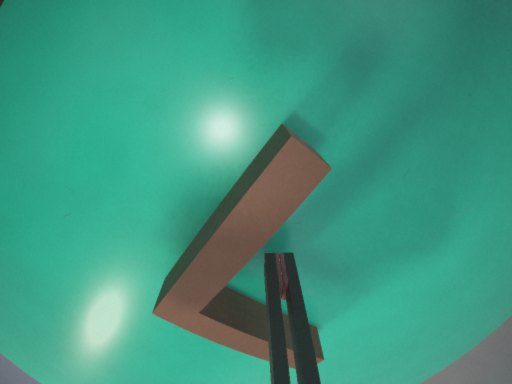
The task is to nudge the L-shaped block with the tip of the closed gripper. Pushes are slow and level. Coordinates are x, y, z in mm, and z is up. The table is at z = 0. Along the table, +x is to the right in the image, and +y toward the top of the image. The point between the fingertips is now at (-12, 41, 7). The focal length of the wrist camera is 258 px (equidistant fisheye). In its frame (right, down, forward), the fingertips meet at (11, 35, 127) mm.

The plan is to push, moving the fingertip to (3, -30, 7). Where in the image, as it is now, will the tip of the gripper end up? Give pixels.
(294, 338)

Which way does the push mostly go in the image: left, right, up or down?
down

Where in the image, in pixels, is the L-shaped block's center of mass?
(242, 289)

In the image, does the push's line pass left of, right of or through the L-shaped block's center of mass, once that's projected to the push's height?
Right of it

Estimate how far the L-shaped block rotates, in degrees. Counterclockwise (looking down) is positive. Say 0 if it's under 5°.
-12

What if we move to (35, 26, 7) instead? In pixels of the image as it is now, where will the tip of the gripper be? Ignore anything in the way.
(357, 277)
